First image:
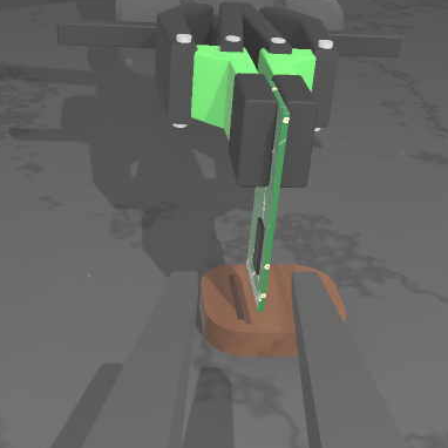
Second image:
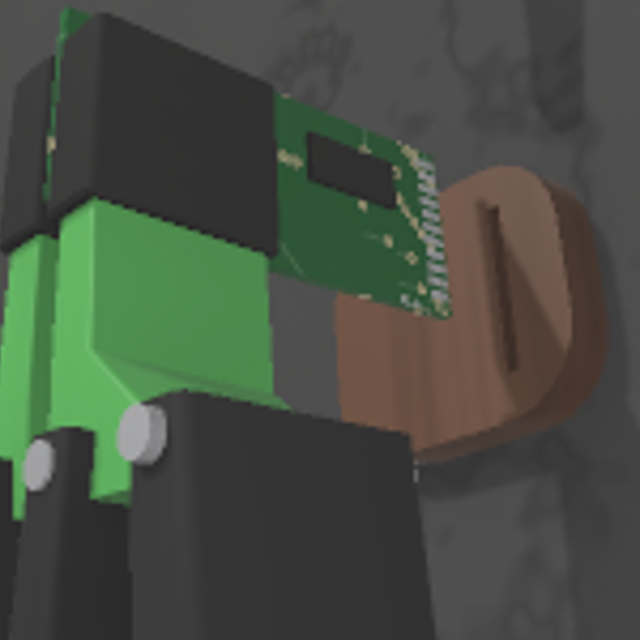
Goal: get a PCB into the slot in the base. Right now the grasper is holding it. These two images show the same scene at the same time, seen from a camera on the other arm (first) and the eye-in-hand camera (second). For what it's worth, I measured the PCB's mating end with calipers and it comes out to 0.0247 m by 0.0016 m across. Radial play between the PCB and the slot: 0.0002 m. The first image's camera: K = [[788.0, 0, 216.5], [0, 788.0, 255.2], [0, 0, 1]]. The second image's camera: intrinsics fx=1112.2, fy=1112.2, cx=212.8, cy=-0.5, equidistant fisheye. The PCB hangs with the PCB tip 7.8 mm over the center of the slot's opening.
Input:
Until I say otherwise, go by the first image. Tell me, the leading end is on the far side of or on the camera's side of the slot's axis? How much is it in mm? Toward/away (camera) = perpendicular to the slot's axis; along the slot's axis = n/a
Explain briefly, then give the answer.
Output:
The first image: leading end at x=254, y=288, slot at x=236, y=296
The second image: leading end at x=439, y=236, slot at x=503, y=286
Let g be the gap along the axis, d the offset away from the first image's camera, and s the offset to the right in the first image
s ≈ 5.4 mm
In the first image it looks 2.8 mm out along the axis: 0.83 g + 0.56 d - 0.01 s = 2.8
In the second image it looks -3.9 mm across the axis (down is positive): 0.92 d + 0.39 s = -3.9
Solving: g = 7.8 mm, d = -6.5 mm
Final answer: camera's side, 6.5 mm
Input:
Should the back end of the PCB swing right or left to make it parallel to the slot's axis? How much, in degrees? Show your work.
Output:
Leading end at x=254, y=288
50 mm back along its center line: x=273, y=134
If it were straight, that would be at x=272, y=134
The difference has a component of 1.5 px right
At about 3.71 px/mm, that's 1.5 / 3.71 = 0.4 mm
Its back end leans asin(0.4 / 50) = 0° that way
Final answer: 0°
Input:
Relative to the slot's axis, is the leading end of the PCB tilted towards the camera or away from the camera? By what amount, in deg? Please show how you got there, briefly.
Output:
Leading end at x=254, y=288
50 mm back along its center line: x=273, y=134
If it were straight, that would be at x=272, y=134
The difference has a component of 0.7 px away from the camera
At about 1.4 px/mm, that's 0.7 / 1.4 = 0.5 mm
Its back end leans asin(0.5 / 50) = 1° that way, so its leading end points towards the camera
Final answer: towards, 1°
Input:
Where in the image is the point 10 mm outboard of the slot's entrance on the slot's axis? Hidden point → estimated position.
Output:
x=238, y=269
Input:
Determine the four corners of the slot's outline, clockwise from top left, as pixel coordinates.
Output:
x=228, y=274, x=234, y=274, x=244, y=319, x=237, y=319
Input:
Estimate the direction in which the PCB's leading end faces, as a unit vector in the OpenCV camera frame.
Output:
[-0.08, 0.86, 0.51]
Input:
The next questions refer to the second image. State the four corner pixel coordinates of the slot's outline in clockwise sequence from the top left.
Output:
x=487, y=209, x=497, y=204, x=519, y=369, x=508, y=373
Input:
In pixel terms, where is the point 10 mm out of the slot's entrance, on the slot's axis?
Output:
x=456, y=271
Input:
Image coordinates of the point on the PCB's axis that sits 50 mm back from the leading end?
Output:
x=137, y=129
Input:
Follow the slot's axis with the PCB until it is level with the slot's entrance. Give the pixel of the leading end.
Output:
x=475, y=249
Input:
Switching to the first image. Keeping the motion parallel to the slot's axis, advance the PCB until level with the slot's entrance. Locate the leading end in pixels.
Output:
x=252, y=309
